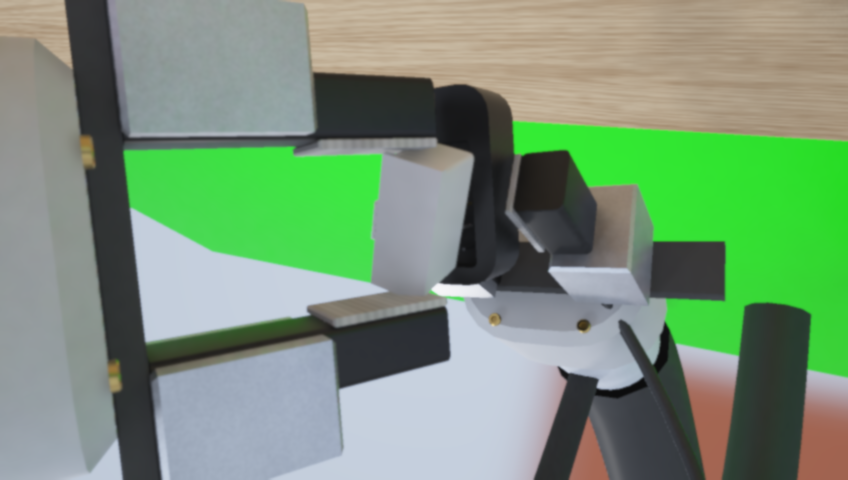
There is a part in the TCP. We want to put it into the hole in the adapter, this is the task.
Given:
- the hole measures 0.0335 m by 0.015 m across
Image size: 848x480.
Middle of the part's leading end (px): (439, 206)
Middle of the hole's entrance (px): (448, 205)
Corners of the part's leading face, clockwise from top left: (422, 138), (475, 153), (455, 270), (408, 252)
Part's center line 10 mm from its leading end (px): (421, 219)
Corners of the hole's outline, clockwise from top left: (420, 144), (469, 139), (477, 268), (428, 266)
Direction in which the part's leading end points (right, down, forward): [0.46, -0.36, 0.81]
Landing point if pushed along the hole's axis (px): (448, 205)

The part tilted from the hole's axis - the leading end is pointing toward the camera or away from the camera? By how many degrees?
0°

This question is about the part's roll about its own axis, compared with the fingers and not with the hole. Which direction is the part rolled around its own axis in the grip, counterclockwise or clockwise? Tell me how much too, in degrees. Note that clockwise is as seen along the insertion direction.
20° clockwise

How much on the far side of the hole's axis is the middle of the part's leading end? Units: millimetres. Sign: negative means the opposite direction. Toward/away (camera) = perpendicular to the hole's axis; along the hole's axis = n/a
0

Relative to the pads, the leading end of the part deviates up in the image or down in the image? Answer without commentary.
Up

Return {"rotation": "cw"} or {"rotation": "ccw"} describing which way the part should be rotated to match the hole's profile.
{"rotation": "ccw"}

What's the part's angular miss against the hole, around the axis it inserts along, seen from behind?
20 degrees clockwise
